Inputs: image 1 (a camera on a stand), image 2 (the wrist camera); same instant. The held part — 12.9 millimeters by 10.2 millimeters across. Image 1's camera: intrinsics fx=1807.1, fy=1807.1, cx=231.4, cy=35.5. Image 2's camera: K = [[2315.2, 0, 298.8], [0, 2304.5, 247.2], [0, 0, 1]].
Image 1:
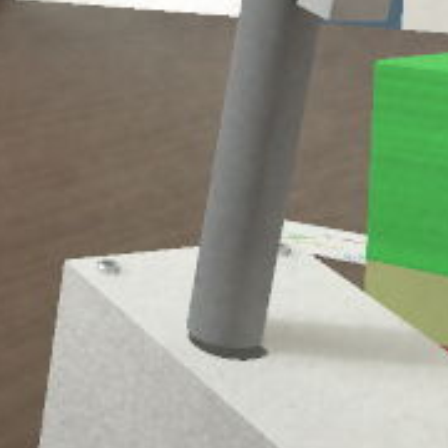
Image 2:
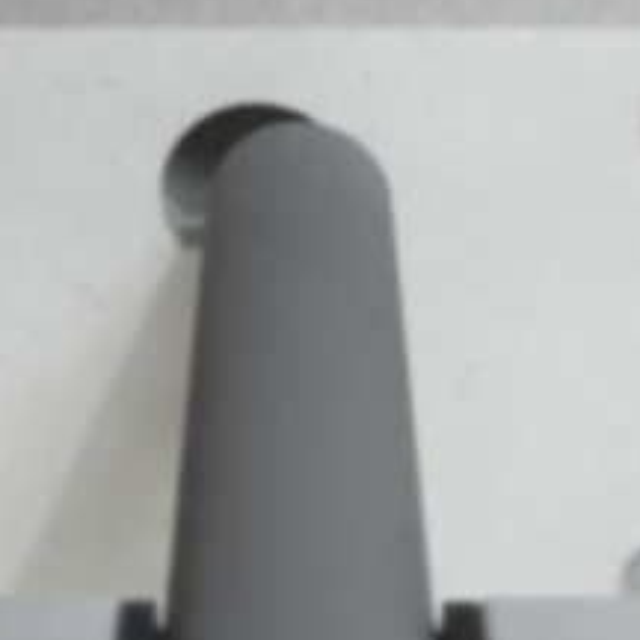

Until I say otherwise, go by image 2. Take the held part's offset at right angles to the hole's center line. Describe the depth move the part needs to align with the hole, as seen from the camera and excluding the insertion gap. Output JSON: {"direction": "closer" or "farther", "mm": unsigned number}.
{"direction": "closer", "mm": 0.8}
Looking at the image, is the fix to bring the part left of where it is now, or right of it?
The fix is to bring it left.
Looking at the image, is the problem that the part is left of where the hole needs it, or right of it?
It's right of it.
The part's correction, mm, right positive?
-3.0 mm
